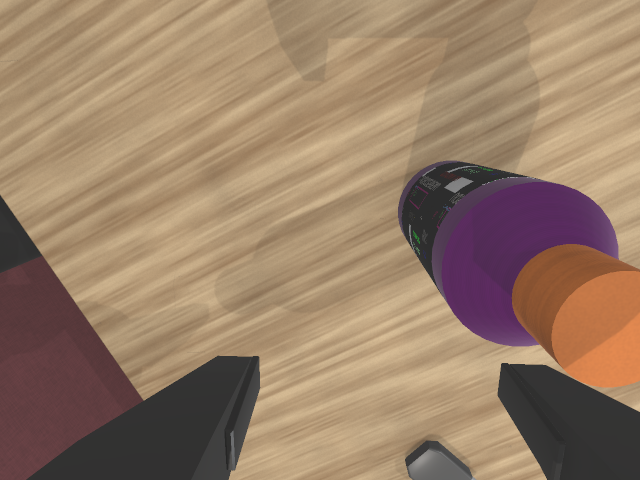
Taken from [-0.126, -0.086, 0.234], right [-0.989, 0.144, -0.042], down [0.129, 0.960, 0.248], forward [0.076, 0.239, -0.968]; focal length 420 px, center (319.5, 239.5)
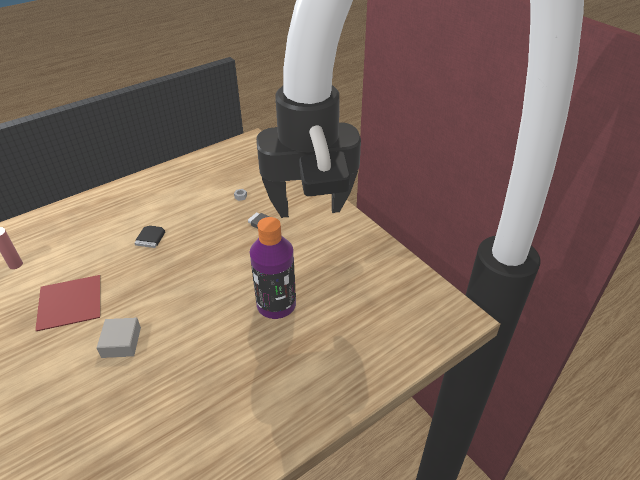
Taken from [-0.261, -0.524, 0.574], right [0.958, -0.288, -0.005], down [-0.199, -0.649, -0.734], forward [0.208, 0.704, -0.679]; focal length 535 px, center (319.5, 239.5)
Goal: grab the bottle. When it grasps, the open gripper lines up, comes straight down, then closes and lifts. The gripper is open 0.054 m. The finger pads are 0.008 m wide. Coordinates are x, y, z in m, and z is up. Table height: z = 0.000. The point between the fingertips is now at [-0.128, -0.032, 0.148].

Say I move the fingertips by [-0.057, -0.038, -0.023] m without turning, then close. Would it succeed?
No.

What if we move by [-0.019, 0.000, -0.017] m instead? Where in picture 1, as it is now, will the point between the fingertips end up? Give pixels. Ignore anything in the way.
[445, 330]

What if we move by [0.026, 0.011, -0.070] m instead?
[300, 308]
